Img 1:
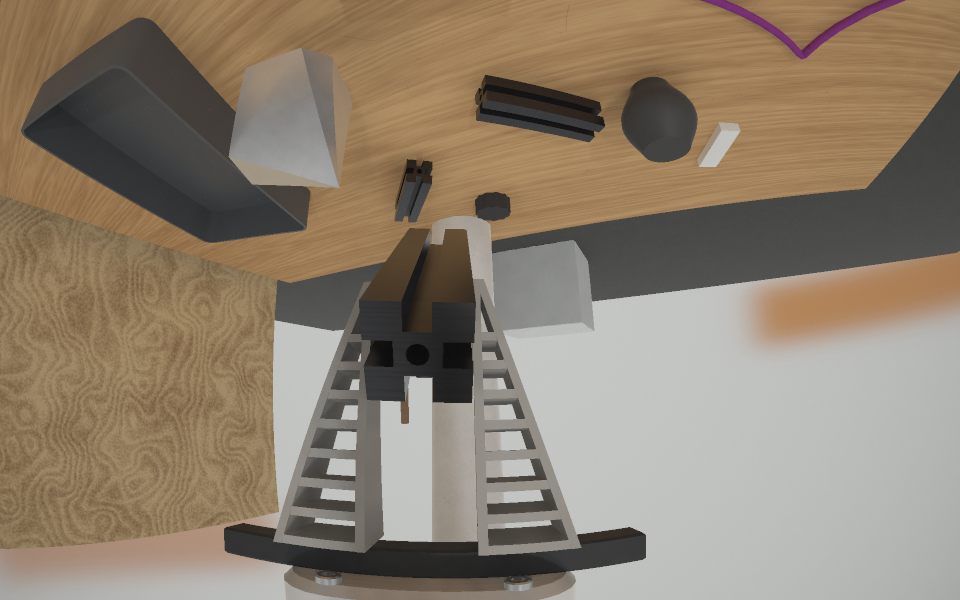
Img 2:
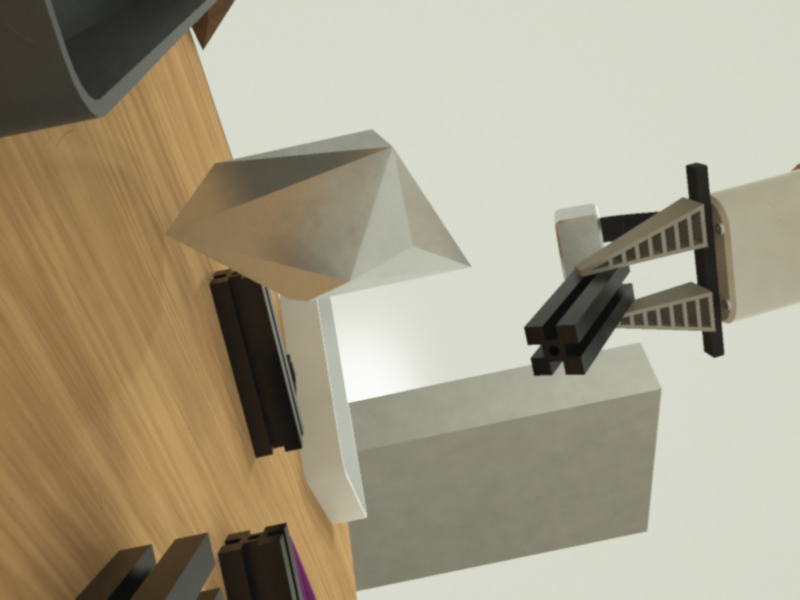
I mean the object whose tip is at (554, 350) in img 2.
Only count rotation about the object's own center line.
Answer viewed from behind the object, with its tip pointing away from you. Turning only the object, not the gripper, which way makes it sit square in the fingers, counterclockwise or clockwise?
counterclockwise
